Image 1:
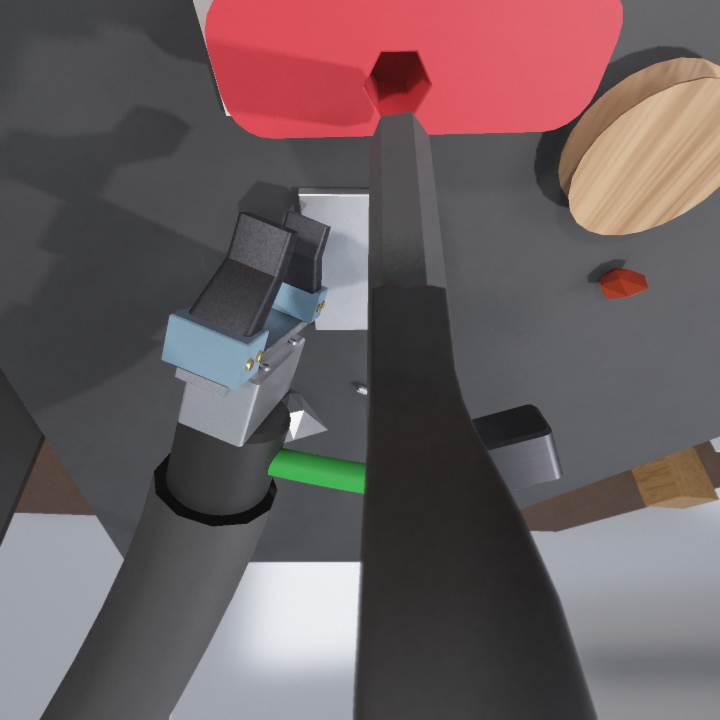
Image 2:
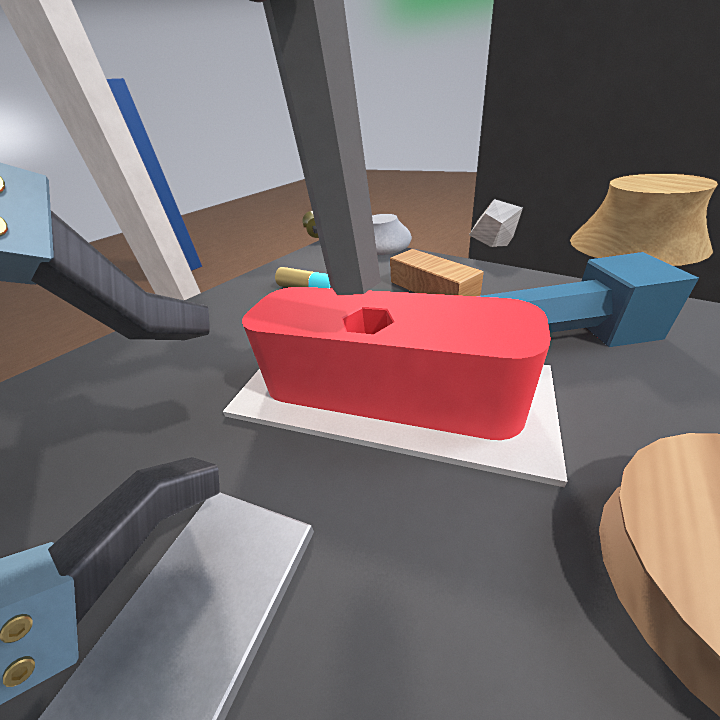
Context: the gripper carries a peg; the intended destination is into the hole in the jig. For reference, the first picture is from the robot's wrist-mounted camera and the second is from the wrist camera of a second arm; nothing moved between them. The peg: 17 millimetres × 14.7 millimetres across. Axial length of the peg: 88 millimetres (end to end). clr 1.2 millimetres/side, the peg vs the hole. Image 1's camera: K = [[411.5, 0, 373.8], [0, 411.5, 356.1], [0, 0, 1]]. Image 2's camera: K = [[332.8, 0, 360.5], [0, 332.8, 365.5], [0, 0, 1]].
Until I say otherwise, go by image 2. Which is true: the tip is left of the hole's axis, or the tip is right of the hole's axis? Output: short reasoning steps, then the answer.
Tip at (354, 283), hole at (367, 319)
Gap along the axis ≈ 17.3 mm
Pushed straight in, it lands at (360, 328)
Its miss has a component of 7.8 px left
Scale that way ≈ 2.75 px/mm
Offset = 7.8 / 2.75 = 2.8 mm
Answer: Left
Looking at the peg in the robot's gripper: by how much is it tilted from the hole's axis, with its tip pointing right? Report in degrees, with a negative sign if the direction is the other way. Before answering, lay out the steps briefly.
Tip at (354, 283)
50 mm back along its center line: (317, 84)
If it were straight, that would be at (329, 82)
The difference has a component of 12.1 px left
At about 4.34 px/mm, that's 12.1 / 4.34 = 2.8 mm
Its back end leans asin(2.8 / 50) = 3° that way, so its tip points right
Answer: 3
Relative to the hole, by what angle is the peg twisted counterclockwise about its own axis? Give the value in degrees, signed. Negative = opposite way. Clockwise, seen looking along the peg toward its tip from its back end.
8
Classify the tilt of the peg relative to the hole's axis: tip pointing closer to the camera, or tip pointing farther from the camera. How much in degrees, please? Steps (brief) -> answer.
If it were straight, the peg would be seen about 65° from end-on
It's seen about 64° from end-on
Its back end leans 65 - 64 = 1° closer to the camera, so its tip points farther from the camera
Answer: 1° farther
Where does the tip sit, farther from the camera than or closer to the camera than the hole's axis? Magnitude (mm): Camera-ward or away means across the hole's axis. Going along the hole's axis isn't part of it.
5.6 mm closer
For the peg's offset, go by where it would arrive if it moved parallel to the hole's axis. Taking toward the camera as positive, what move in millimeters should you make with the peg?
-5.6 mm
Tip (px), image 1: (399, 140)
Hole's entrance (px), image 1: (397, 86)
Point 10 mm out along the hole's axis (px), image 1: (400, 103)
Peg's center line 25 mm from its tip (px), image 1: (402, 198)
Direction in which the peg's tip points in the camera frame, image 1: [0.00, -0.86, 0.51]
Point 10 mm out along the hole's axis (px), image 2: (364, 295)
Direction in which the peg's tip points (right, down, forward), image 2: [0.16, 0.76, 0.64]
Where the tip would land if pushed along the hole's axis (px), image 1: (394, 109)
